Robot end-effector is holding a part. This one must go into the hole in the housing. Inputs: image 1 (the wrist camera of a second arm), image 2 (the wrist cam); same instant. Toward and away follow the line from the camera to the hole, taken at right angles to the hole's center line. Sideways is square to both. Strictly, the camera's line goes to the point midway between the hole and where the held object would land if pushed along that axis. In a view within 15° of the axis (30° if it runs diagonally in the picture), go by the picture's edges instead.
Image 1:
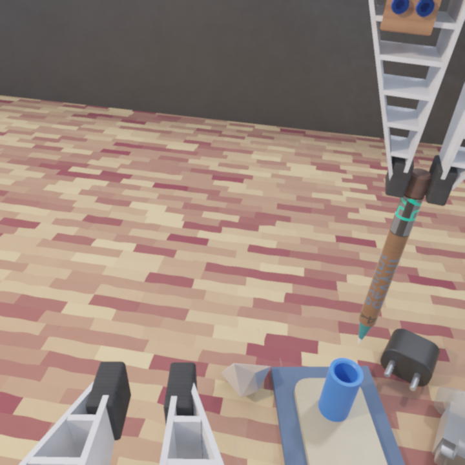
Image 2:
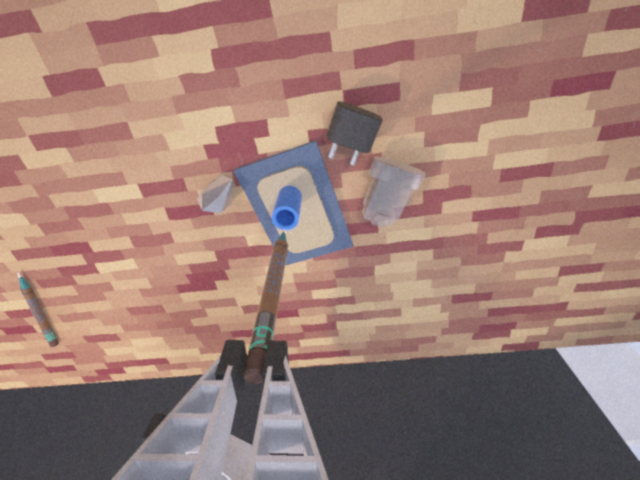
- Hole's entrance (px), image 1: [346, 371]
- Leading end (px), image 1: [358, 342]
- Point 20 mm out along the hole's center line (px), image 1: [353, 351]
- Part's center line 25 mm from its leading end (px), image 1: [369, 314]
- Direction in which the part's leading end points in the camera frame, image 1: [-0.06, 0.81, 0.59]
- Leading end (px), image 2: [284, 230]
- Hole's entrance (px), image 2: [285, 218]
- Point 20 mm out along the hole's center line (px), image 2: [282, 231]
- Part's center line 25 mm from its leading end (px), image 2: [280, 249]
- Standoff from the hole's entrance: 24 mm
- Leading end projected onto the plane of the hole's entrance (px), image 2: [287, 214]
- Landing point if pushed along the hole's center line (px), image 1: [350, 367]
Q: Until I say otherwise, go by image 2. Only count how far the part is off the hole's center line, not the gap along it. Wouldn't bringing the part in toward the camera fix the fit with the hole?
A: No
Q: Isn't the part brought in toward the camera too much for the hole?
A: Yes
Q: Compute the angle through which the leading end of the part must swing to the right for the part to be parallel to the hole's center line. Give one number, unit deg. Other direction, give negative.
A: 0
